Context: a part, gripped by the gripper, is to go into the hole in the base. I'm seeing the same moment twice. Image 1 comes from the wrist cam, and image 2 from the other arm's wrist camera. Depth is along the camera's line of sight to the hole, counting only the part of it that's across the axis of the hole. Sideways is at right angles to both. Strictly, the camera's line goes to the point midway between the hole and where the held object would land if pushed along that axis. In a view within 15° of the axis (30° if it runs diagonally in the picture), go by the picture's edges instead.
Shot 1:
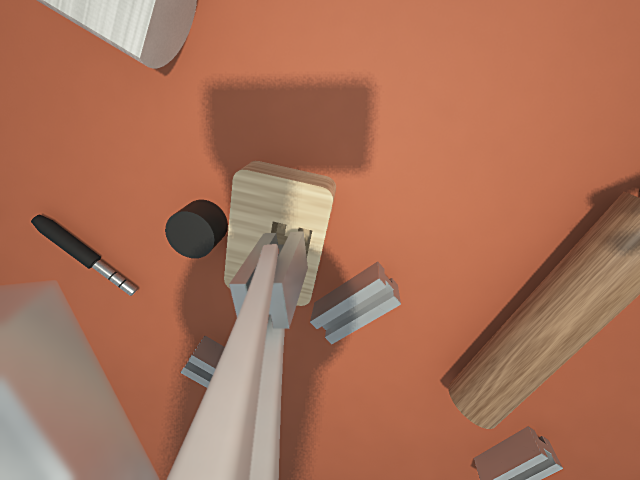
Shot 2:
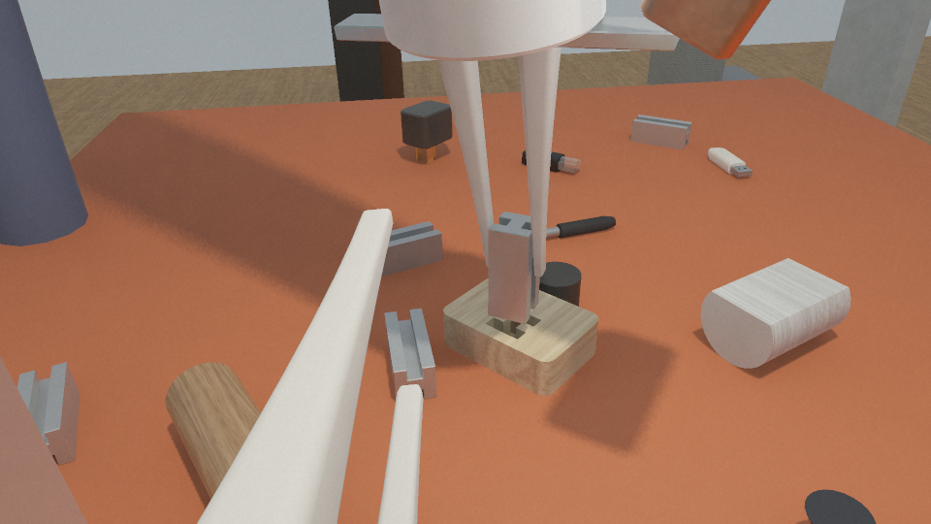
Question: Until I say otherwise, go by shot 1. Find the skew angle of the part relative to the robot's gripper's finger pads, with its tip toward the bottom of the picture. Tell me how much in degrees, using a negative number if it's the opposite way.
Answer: 3

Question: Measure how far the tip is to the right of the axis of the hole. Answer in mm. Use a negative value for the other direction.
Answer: 0

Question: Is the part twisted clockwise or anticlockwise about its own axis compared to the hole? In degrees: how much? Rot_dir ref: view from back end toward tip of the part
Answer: 17° anticlockwise

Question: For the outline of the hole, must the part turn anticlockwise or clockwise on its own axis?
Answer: clockwise
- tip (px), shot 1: (286, 250)
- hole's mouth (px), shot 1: (289, 243)
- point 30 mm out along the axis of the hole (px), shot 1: (275, 273)
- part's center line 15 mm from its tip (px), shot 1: (279, 264)
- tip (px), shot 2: (513, 309)
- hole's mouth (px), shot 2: (513, 322)
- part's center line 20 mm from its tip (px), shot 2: (514, 275)
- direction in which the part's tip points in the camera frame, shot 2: [0.02, 0.86, 0.52]
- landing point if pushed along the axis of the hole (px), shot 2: (513, 321)
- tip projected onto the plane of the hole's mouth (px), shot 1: (289, 244)

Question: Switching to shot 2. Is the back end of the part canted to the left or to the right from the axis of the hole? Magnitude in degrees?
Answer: 0°

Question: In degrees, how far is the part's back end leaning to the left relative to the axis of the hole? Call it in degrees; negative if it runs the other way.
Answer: 0
